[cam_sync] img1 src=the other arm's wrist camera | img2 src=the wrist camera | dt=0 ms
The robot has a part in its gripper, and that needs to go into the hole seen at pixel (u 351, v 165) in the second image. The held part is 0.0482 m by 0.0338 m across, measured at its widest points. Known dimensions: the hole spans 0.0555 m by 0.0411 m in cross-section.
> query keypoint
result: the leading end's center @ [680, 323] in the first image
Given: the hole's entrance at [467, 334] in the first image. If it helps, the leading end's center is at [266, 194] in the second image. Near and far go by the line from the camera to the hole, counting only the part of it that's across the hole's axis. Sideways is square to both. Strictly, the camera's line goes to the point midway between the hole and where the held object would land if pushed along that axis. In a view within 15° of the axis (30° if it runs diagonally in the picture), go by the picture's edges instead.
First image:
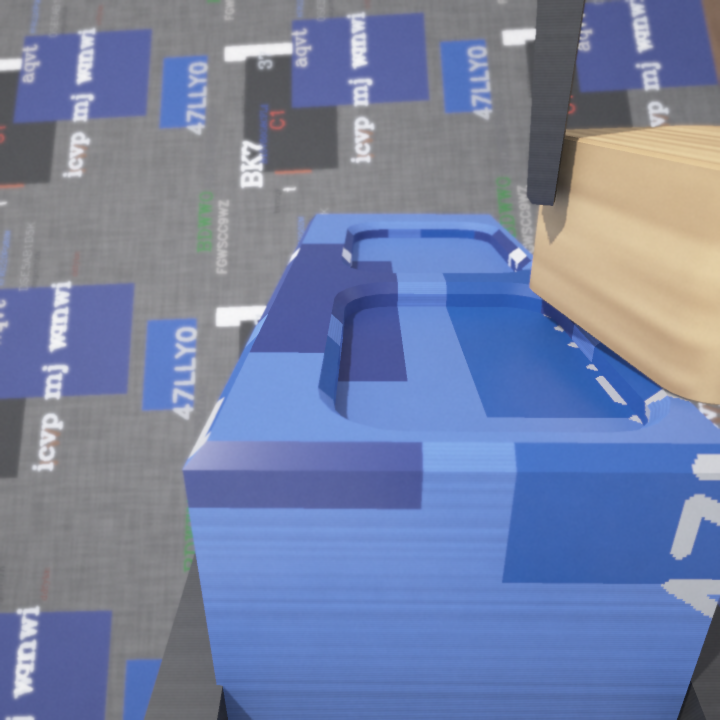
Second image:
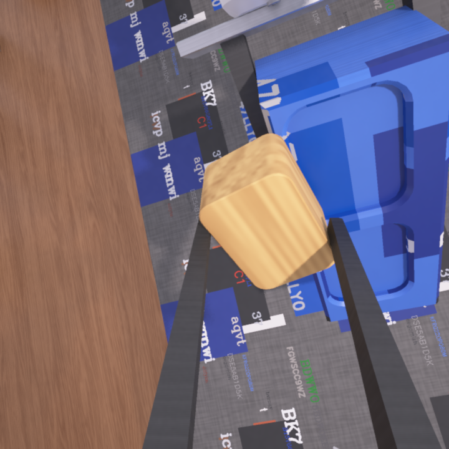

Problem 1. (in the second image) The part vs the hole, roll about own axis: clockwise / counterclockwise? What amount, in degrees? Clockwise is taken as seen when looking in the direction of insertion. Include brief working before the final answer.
Across its leading end, its midline runs from [231, 210] to [303, 177]
Matched to the hole, that would run from [228, 204] to [305, 183]
So it's rolled about 12° counterclockwise
Answer: 12° counterclockwise

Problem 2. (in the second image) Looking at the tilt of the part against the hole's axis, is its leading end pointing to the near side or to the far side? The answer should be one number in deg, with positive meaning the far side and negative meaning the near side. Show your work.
If it were straight, the part would be seen about 39° from end-on
It's seen about 36° from end-on
Its rear end leans 39 - 36 = 3° to the near side, so its leading end points to the far side
Answer: 3

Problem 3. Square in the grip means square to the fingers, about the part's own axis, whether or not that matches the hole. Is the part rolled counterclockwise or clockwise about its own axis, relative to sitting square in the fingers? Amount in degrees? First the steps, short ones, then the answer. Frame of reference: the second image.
Across its leading end, its midline runs from [231, 210] to [303, 177]
Square in the fingers, that would run from [225, 194] to [306, 194]
So it's rolled about 31° counterclockwise
Answer: 31° counterclockwise

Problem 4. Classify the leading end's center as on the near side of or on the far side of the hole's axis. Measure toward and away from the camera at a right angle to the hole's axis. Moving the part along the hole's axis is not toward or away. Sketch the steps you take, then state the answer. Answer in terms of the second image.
The second image: leading end at [266, 194], hole at [351, 165]
The first image: leading end at [680, 323], hole at [467, 334]
Let g be the gap along the axis, d the offset away from the second image's camera, and s the offset to the right in the second image
s ≈ -34.6 mm
In the second image it looks -2.8 mm out along the axis: 0.61 g + 0.78 d + 0.15 s = -2.8
In the first image it looks 4.3 mm out along the axis: 0.93 g + 0.36 d - 0.07 s = 4.3
Solving: g = 1.2 mm, d = 2.1 mm
Answer: Far side

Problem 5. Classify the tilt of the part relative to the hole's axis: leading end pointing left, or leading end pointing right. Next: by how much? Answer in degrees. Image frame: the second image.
1° left

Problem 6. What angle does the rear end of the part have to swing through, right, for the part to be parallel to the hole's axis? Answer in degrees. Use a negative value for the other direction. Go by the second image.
-1
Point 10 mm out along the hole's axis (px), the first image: [472, 274]
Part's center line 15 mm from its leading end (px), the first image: [704, 230]
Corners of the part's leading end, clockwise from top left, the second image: [200, 169], [276, 128], [325, 217], [258, 245]
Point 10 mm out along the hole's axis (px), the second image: [357, 180]
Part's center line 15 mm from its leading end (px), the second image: [268, 217]
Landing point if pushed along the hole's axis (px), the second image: [265, 192]
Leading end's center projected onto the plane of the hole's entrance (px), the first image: [678, 331]
